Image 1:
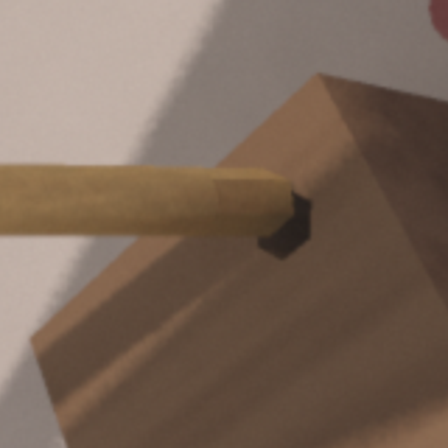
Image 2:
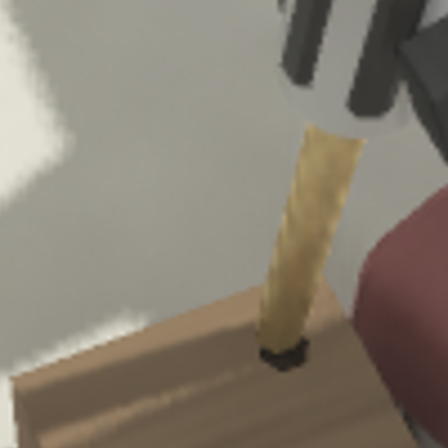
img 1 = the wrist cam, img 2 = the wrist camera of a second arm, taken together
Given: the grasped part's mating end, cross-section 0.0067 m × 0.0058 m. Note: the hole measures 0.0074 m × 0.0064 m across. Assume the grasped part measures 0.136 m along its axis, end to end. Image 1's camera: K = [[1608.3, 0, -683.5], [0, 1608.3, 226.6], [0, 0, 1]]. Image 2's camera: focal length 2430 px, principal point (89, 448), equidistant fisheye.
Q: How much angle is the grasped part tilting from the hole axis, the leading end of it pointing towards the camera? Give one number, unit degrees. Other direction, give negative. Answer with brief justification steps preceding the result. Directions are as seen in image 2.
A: Leading end at (277, 332)
50 mm back along its center line: (320, 186)
If it were straight, that would be at (294, 120)
The difference has a component of 59.8 px nearer to the camera
At about 6.86 px/mm, that's 59.8 / 6.86 = 8.7 mm
Its tail end leans asin(8.7 / 50) = 10° that way, so its leading end points further from the camera
So: -10
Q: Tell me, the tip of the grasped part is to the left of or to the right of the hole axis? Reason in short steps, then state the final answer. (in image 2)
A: Leading end at (277, 332), hole at (284, 349)
Gap along the axis ≈ 0.7 mm
Pushed straight in, it lands at (277, 334)
Its miss has a component of 8.4 px to the left
Scale that way ≈ 7.27 px/mm
Offset = 8.4 / 7.27 = 1.2 mm
So: Left
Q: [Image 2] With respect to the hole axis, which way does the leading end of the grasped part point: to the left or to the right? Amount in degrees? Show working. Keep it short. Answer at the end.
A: Leading end at (277, 332)
50 mm back along its center line: (320, 186)
If it were straight, that would be at (294, 120)
The difference has a component of 30.9 px to the right
At about 8.39 px/mm, that's 30.9 / 8.39 = 3.7 mm
Its tail end leans asin(3.7 / 50) = 4° that way, so its leading end points to the left
So: Left, 4°
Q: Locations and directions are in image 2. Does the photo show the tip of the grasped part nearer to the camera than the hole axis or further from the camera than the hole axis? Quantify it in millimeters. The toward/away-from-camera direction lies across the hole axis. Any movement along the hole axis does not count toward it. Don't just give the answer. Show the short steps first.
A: Image 2: leading end at (277, 332), hole at (284, 349)
Image 1: leading end at (269, 202), hole at (283, 223)
Let g be the gap along the axis, d the offset away from image 2's camera, and s the offset to the right in image 2
s ≈ -1.2 mm
In image 2 it looks 2.3 mm out along the axis: 0.51 g + 0.86 d = 2.3
In image 1 it looks 1.7 mm out along the axis: 0.74 g + 0.2 d - 0.65 s = 1.7
Solving: g = 0.6 mm, d = 2.3 mm
So: Further, 2.3 mm
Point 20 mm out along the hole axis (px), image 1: (106, 189)
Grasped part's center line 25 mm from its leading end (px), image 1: (63, 200)
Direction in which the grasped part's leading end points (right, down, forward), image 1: [0.95, 0.00, 0.31]
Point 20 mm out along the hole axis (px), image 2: (291, 272)
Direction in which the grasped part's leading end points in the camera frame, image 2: [-0.03, 0.30, 0.95]
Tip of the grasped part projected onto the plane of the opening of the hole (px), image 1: (274, 203)
